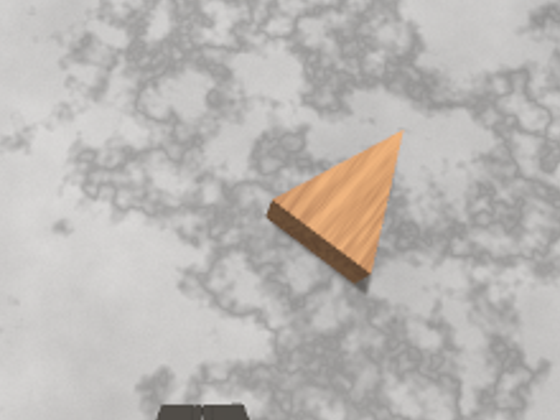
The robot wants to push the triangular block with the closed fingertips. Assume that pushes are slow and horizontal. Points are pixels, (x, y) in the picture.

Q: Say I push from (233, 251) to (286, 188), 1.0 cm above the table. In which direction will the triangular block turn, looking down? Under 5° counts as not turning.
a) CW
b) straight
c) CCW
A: a
